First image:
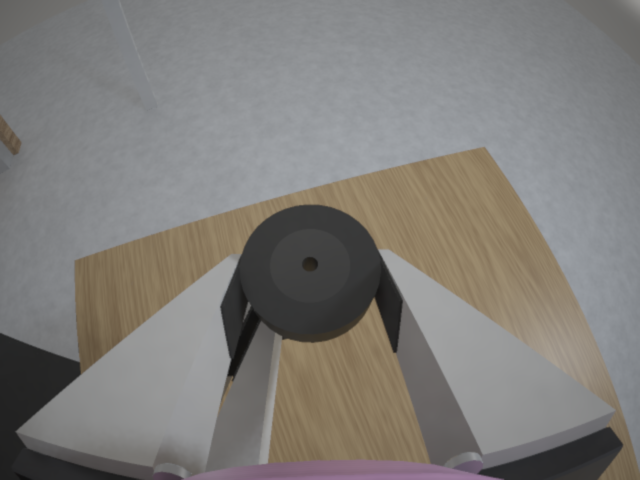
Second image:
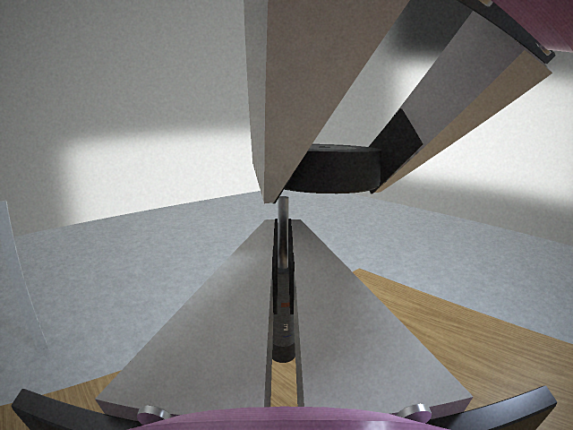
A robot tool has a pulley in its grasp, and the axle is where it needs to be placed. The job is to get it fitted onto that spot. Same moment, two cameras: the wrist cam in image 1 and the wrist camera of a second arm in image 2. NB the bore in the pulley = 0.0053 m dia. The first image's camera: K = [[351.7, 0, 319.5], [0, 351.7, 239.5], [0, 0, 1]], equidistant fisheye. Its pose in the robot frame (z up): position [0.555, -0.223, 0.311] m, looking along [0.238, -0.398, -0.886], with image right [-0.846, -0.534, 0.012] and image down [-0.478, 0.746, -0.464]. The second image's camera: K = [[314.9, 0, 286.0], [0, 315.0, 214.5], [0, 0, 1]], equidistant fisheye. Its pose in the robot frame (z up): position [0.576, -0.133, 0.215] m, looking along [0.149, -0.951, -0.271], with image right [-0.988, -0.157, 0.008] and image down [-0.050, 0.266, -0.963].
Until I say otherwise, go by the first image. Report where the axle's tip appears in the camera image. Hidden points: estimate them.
(265, 282)

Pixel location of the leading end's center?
(310, 280)

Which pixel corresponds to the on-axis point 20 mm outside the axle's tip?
(256, 260)

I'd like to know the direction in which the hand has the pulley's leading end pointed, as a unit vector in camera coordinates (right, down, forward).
[-0.01, 0.46, 0.89]

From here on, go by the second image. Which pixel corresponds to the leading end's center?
(323, 182)

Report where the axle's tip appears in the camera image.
(283, 197)

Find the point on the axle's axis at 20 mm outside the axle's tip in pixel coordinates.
(283, 146)

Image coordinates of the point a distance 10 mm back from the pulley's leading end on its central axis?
(324, 158)

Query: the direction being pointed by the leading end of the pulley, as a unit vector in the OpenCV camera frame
[0.00, 0.96, 0.28]

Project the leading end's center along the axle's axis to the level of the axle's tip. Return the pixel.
(323, 194)

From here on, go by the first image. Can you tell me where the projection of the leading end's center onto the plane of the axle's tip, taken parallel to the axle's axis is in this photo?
(311, 285)

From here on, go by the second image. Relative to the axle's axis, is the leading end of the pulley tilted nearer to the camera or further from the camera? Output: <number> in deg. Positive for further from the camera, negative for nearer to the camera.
0.1

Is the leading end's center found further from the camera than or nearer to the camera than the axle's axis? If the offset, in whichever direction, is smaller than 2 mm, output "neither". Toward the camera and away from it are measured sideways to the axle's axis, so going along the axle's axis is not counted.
Further

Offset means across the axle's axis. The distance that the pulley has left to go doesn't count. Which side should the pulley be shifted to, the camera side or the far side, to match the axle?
The camera side, 6.9 mm.
